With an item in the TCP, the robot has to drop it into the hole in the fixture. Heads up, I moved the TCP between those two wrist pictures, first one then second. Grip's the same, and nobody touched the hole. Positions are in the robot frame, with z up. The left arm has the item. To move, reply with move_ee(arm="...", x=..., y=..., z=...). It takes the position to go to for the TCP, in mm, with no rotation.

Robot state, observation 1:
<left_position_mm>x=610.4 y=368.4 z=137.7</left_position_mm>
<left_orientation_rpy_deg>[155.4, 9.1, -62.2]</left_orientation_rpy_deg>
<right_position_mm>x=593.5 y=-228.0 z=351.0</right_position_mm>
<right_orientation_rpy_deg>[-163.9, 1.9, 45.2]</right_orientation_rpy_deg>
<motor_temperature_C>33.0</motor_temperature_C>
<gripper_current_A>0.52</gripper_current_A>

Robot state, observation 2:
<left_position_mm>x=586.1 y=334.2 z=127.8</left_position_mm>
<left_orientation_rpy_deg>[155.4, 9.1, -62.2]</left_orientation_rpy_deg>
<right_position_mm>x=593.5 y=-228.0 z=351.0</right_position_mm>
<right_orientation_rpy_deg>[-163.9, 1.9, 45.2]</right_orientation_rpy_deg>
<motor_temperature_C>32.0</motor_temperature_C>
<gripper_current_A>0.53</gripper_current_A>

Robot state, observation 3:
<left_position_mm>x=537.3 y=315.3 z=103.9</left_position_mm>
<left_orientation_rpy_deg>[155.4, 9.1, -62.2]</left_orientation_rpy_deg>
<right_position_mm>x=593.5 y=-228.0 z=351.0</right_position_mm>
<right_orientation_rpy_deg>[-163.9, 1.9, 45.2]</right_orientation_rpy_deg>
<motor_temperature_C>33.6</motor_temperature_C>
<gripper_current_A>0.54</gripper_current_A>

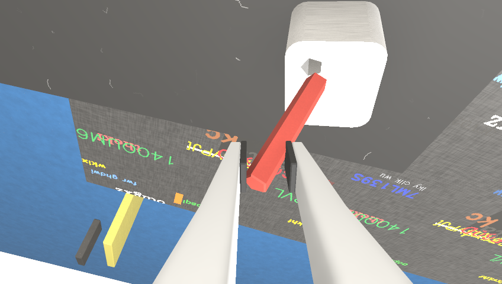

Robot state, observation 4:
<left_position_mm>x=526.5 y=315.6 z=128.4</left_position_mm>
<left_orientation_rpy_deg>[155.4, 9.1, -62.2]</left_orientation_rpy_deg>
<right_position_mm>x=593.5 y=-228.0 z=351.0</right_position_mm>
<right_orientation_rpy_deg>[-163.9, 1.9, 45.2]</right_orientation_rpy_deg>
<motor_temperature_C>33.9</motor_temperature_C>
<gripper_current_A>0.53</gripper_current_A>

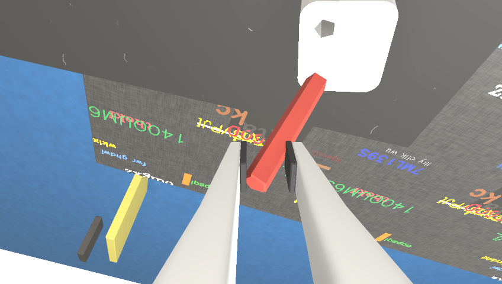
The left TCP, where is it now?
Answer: x=526.5 y=315.6 z=128.4

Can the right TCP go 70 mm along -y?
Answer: move_ee(arm="right", x=593.5, y=-298.0, z=351.0)
